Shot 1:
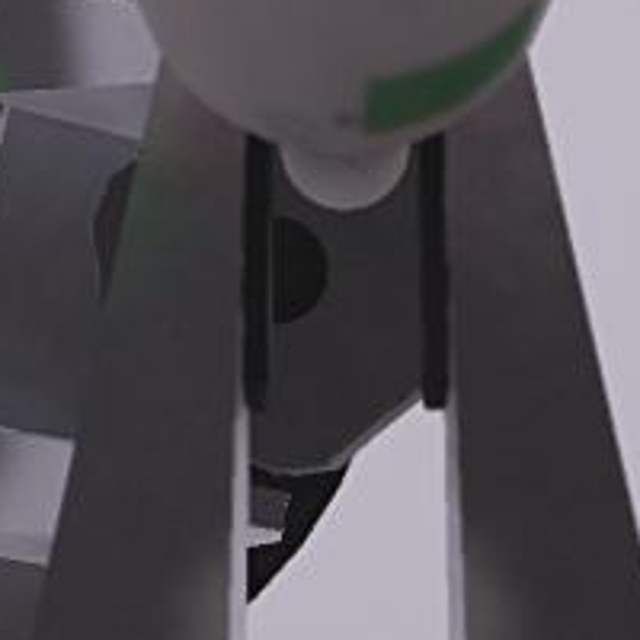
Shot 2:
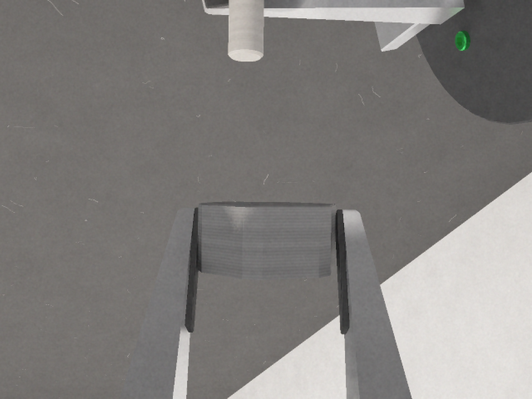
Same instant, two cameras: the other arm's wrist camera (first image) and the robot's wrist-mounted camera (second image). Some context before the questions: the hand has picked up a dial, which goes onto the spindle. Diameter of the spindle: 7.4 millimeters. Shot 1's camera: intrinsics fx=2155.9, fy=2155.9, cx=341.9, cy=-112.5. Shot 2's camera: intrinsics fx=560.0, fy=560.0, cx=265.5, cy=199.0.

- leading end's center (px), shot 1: (275,270)
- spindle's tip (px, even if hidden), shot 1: (344,146)
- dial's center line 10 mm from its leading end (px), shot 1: (287,283)
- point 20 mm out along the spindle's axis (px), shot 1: (345,189)
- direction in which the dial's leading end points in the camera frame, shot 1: [-0.06, -0.27, -0.96]
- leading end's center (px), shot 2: (268,203)
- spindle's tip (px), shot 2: (245,57)
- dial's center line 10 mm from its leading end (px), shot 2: (268,253)
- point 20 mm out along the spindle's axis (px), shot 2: (244,152)
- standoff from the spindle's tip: 30.8 mm
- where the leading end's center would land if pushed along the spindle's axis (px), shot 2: (270,51)
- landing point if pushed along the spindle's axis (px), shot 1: (258,222)
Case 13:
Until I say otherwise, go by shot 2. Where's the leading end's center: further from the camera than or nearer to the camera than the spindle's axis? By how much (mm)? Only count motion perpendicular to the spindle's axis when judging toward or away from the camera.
nearer, 4.2 mm
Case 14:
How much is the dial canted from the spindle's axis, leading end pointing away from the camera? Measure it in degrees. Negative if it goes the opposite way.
-4
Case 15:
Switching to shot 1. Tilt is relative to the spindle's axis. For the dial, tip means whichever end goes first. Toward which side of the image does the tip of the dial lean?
Left
